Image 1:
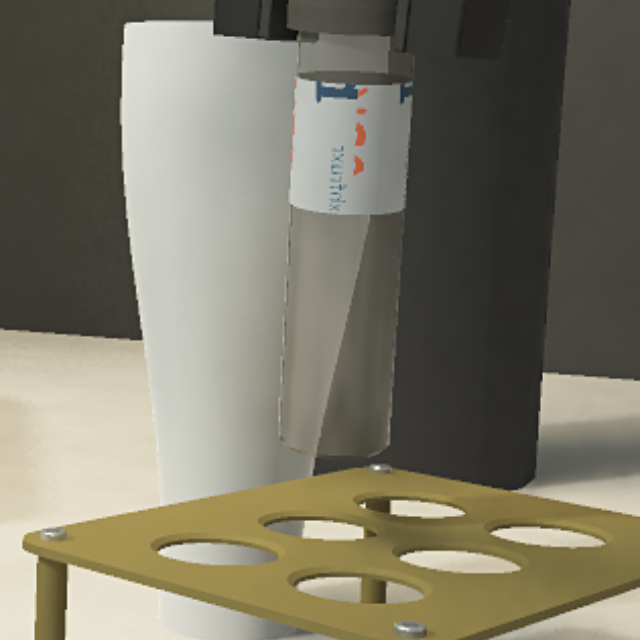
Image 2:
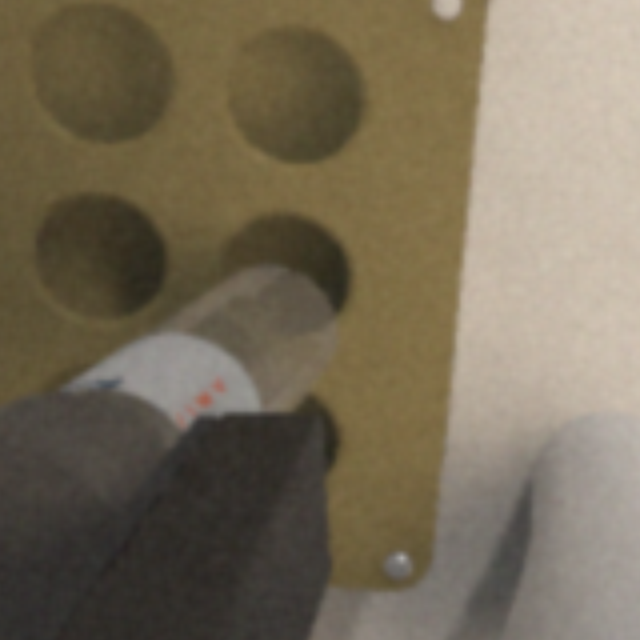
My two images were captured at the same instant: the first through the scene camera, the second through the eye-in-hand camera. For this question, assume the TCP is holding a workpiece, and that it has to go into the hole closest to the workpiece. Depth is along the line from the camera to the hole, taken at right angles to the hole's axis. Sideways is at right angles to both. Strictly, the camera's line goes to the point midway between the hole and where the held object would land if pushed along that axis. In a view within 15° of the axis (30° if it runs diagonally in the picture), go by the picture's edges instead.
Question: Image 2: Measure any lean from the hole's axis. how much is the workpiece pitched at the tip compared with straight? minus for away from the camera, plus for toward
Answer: -4°
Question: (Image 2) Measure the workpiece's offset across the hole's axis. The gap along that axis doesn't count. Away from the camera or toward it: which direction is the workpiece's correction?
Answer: Toward the camera.
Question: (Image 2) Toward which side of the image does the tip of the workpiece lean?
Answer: Right
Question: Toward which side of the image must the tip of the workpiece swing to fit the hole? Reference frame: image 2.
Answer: Left
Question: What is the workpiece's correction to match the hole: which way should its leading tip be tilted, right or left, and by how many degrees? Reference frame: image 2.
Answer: Left, 7 degrees
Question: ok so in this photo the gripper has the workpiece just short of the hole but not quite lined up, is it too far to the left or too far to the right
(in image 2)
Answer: too far to the right
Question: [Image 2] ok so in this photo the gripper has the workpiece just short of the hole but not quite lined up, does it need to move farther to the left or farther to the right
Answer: farther to the left
